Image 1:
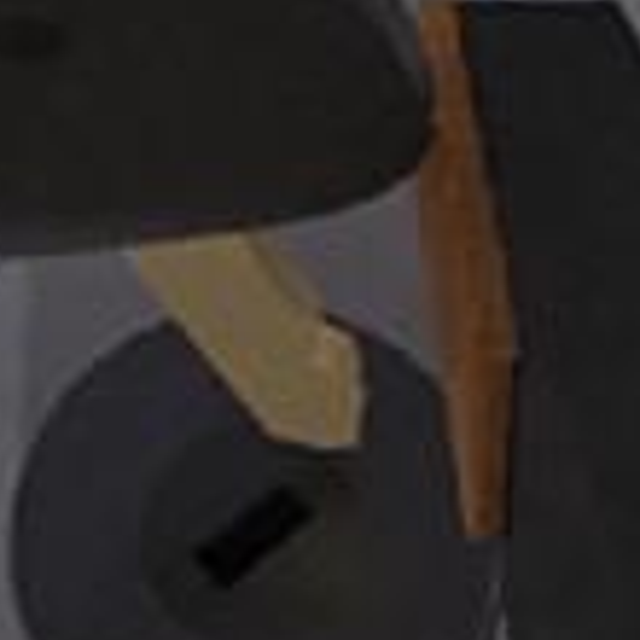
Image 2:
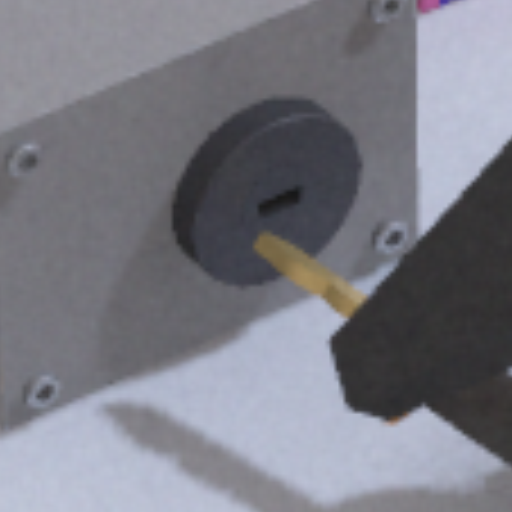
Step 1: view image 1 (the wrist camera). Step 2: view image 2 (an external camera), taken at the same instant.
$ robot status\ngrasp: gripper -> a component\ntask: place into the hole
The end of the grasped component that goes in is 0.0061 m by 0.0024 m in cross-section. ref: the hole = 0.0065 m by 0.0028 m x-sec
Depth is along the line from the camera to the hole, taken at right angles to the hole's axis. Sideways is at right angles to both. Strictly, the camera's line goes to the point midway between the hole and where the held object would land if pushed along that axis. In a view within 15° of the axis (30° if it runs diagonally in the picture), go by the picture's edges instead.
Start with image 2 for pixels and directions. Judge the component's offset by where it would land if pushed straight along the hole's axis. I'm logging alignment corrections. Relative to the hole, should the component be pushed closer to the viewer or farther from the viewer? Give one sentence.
It should be pushed farther from the viewer.

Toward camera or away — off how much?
4 mm toward the camera.

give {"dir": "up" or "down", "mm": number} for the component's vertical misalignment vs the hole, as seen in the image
{"dir": "down", "mm": 5}

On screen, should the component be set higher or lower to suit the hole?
higher

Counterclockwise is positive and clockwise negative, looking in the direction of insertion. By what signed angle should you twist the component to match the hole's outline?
+37°

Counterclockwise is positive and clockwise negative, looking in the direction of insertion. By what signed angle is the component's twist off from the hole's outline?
-37°

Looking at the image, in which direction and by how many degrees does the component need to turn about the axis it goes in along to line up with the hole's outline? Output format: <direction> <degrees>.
counterclockwise 37

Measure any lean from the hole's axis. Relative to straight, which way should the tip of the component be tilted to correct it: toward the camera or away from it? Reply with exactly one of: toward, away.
away

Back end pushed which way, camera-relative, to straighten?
Toward the camera.

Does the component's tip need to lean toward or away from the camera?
It needs to lean away from the camera.
